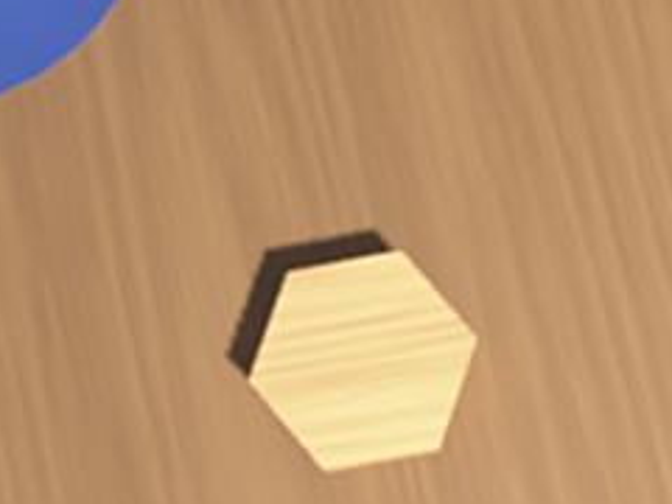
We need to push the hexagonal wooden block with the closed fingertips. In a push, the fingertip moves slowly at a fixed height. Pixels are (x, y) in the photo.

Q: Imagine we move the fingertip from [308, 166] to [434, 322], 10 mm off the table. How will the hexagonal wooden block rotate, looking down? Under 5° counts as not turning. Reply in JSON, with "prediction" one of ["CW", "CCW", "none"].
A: {"prediction": "CW"}
